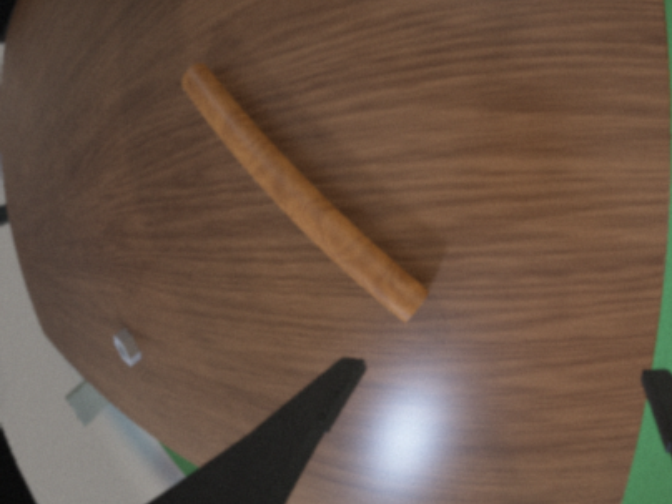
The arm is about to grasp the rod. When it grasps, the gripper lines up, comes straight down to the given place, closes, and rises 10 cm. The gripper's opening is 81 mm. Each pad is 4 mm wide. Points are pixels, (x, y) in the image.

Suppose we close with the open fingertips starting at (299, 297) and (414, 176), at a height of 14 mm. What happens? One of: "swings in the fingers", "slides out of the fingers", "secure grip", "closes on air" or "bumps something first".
slides out of the fingers
